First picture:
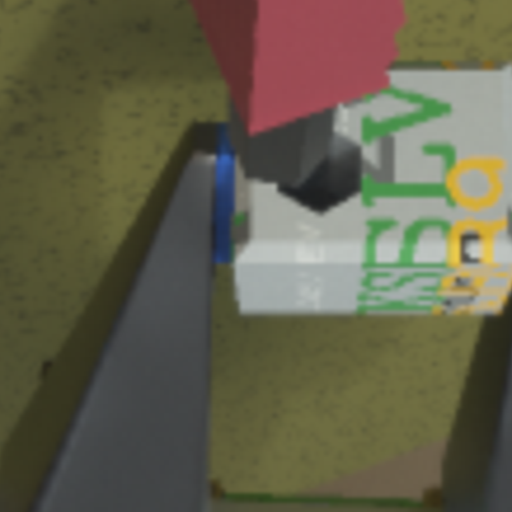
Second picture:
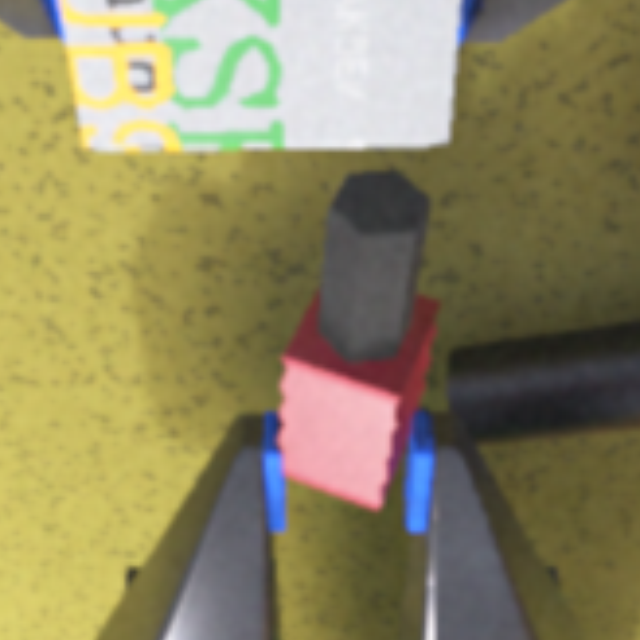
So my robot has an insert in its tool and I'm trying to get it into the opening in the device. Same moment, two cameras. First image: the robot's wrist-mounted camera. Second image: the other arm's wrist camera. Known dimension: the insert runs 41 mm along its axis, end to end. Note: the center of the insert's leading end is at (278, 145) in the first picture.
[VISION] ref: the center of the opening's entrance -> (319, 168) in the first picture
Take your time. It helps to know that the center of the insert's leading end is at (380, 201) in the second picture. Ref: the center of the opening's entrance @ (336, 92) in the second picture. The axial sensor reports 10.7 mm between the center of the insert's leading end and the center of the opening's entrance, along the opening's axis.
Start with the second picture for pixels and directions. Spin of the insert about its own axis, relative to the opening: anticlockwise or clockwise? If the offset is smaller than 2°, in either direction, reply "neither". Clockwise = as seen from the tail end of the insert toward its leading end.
anticlockwise

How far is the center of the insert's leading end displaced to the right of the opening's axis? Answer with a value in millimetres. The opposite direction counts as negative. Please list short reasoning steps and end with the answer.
Leading end at (380, 201), opening at (336, 92)
Gap along the axis ≈ 10.7 mm
Pushed straight in, it lands at (384, 103)
Its miss has a component of 48.2 px to the right
Scale that way ≈ 11.87 px/mm
Offset = 48.2 / 11.87 = 4.1 mm
Answer: 4.1

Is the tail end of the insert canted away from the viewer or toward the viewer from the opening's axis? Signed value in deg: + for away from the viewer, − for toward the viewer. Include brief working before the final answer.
Leading end at (380, 201)
30 mm back along its center line: (355, 394)
If it were straight, that would be at (372, 416)
The difference has a component of 20.4 px away from the viewer
At about 7.03 px/mm, that's 20.4 / 7.03 = 2.9 mm
Its tail end leans asin(2.9 / 30) = 6° that way, so its leading end points toward the viewer
Answer: 6
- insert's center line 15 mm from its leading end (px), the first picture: (286, 63)
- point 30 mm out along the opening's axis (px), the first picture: (325, 38)
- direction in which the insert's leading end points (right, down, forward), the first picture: [-0.05, 0.38, 0.92]
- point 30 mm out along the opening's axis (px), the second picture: (334, 335)
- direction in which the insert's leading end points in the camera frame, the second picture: [0.01, -0.65, -0.76]
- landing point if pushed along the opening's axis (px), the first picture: (279, 185)
